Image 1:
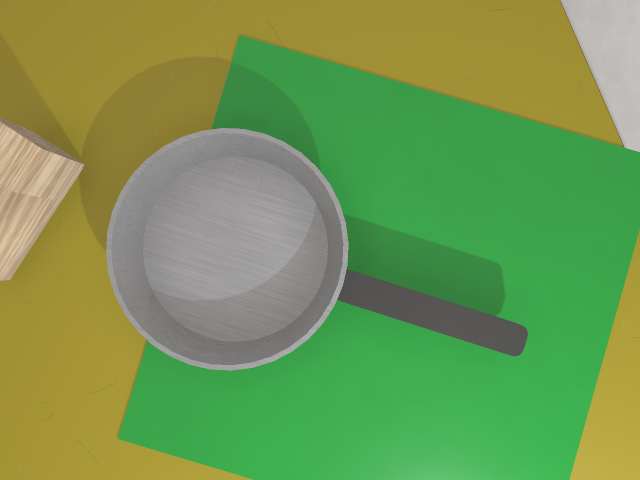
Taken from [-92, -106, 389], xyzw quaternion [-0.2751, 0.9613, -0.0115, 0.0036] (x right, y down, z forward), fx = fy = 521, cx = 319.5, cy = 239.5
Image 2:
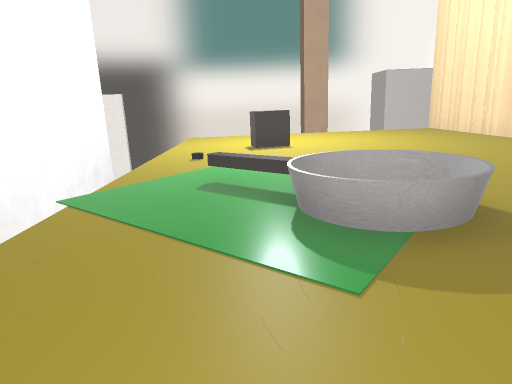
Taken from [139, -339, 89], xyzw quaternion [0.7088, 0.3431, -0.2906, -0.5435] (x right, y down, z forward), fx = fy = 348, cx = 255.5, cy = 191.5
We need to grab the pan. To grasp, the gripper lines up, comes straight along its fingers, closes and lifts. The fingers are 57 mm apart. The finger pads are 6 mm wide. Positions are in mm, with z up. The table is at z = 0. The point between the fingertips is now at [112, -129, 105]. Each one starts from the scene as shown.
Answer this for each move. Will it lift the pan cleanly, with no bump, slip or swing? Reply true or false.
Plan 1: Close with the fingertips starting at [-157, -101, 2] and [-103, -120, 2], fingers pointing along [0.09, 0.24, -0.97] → false
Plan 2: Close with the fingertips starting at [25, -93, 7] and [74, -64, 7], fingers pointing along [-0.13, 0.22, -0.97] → false
